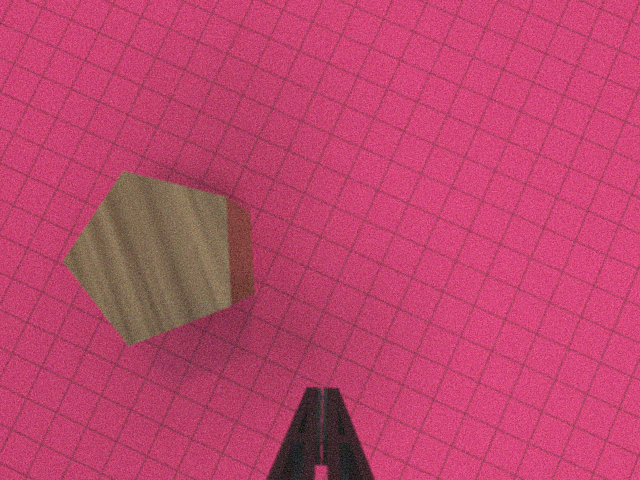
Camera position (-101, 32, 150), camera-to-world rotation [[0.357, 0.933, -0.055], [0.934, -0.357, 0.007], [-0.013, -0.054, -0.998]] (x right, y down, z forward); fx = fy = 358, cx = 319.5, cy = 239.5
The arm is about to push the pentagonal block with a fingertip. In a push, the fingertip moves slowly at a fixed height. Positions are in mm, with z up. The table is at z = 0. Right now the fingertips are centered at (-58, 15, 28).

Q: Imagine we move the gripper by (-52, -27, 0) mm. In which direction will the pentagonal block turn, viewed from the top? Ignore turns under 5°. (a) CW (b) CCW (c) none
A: c
